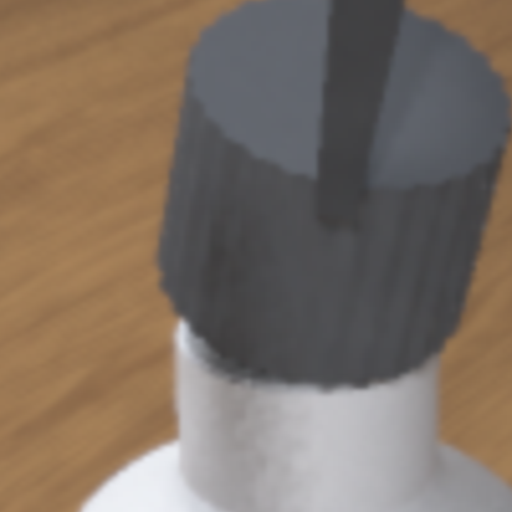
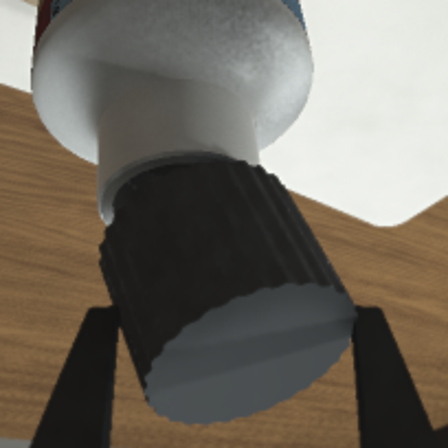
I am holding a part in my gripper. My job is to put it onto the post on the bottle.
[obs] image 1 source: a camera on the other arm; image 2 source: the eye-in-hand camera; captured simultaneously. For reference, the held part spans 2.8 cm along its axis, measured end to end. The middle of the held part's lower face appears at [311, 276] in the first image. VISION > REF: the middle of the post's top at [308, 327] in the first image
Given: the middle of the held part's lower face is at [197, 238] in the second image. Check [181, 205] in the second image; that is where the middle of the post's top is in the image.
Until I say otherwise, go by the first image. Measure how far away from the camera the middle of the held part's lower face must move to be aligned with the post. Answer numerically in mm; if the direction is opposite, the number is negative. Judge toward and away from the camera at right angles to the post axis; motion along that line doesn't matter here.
2.5
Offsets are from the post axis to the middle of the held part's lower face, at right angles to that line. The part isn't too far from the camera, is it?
No, it isn't.
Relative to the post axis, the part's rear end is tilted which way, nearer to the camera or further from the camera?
Nearer
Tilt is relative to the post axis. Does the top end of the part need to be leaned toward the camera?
No
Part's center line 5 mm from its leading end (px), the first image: [318, 244]
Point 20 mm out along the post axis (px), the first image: [309, 173]
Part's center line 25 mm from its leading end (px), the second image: [246, 344]
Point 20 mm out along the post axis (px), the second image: [188, 298]
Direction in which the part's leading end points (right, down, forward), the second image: [-0.35, -0.78, 0.52]
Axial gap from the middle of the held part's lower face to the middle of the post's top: 7.9 mm
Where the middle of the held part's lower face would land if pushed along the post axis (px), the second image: [194, 203]
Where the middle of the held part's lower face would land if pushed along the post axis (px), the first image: [310, 336]
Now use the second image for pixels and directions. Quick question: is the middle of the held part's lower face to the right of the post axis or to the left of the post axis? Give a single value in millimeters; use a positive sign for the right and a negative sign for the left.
2.4
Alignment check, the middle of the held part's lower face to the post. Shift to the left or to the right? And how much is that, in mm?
Left, 2.4 mm
